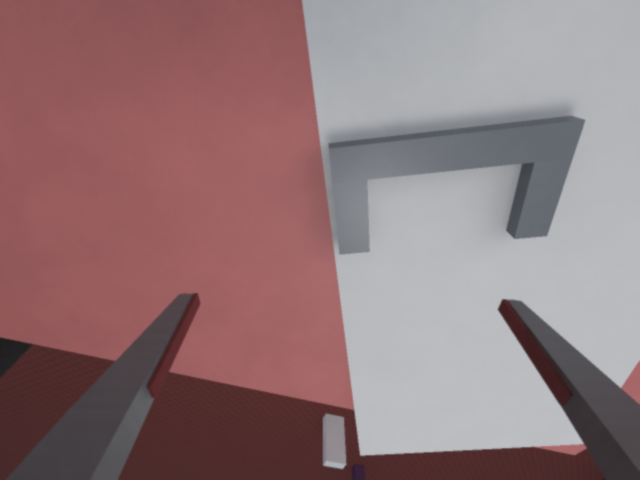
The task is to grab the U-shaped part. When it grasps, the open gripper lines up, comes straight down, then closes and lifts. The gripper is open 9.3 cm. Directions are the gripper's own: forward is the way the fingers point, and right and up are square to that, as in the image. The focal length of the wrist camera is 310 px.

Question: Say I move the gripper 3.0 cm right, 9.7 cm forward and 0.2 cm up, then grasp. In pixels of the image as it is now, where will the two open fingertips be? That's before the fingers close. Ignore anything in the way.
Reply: (309, 176) and (471, 180)

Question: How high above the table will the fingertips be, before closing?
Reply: 0.3 cm

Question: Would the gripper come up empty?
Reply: No

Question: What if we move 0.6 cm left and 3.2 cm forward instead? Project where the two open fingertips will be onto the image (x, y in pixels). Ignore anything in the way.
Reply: (211, 241) and (445, 245)

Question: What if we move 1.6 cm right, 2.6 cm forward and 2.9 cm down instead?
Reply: (270, 307) and (485, 311)

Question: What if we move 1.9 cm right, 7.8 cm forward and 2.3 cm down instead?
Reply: (287, 231) and (452, 235)

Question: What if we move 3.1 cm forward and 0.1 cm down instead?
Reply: (226, 245) and (460, 250)

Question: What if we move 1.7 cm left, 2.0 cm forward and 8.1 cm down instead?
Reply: (209, 388) and (392, 392)

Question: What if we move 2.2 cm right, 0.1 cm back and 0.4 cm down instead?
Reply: (272, 310) and (566, 316)

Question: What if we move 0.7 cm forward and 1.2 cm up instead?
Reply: (199, 254) and (501, 260)
